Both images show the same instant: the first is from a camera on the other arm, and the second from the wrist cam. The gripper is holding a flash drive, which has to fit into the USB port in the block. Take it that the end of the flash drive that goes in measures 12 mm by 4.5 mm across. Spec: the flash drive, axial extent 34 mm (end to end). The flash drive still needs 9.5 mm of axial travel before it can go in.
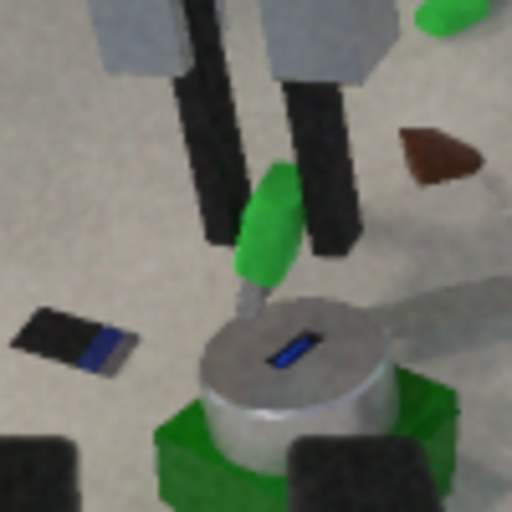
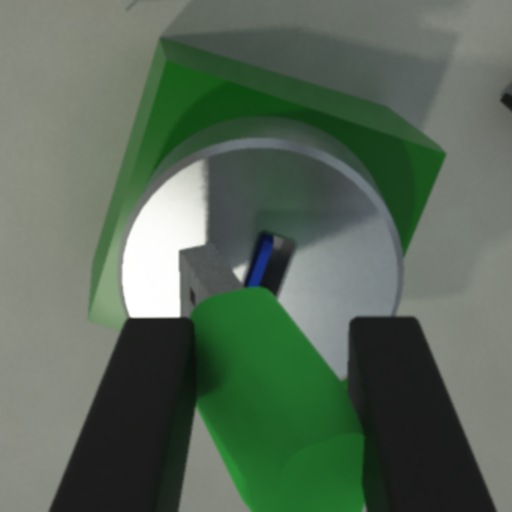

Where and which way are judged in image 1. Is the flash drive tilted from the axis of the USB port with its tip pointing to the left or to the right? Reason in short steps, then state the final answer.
Tip at (256,298)
30 mm back along its center line: (281,199)
If it were straight, that would be at (230,170)
The difference has a component of 43.7 px to the right
At about 5.2 px/mm, that's 43.7 / 5.2 = 8.4 mm
Its back end leans asin(8.4 / 30) = 16° that way, so its tip points to the left
=> Left

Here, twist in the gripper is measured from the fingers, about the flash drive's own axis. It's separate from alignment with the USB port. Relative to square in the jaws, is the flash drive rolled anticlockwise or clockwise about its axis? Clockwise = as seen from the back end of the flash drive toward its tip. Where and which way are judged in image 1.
Clockwise

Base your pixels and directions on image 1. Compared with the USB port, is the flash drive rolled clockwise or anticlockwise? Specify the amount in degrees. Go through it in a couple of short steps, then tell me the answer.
Across its tip, its midline runs from (246,293) to (266,302)
Matched to the USB port, that would run from (248,291) to (264,304)
So it's rolled about 19° anticlockwise
=> Anticlockwise, 19°

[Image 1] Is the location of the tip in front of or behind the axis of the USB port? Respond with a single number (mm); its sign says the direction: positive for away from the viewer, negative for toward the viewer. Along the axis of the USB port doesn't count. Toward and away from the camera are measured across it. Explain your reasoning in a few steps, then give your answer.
Image 1: tip at (256,298), USB port at (295,350)
Image 2: tip at (195,287), USB port at (264,277)
Let g be the gap along the axis, d the offset away from image 1's camera, and s the offset to the right in image 1
s ≈ -5.7 mm
In image 1 it looks 11.7 mm out along the axis: 0.81 g + 0.58 d + 0.01 s = 11.7
In image 2 it looks 1.4 mm out along the axis: 0.41 g - 0.77 d - 0.48 s = 1.4
Solving: g = 9.6 mm, d = 6.9 mm
=> 6.9

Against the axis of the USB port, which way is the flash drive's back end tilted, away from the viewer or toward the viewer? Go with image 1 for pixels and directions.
Toward

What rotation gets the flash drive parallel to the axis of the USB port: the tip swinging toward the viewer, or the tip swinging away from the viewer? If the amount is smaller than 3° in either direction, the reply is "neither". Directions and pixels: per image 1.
Toward
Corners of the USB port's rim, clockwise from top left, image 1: (265,362), (306,330), (324,338), (283,370)
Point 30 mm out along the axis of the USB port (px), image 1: (271,224)
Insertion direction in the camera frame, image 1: [0.19, 0.88, 0.43]
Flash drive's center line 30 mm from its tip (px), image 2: (302,458)
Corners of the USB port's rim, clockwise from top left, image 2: (261,231), (296,242), (266,321), (233,311)
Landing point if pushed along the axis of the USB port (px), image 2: (202,257)
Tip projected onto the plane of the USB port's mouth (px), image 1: (264,336)

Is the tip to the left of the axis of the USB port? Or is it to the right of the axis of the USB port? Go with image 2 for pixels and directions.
Left

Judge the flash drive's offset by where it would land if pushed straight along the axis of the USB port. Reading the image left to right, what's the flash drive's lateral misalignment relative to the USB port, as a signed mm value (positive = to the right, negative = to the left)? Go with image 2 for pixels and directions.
-8.7 mm

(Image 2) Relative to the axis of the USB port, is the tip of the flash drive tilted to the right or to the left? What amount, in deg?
Left, 25°
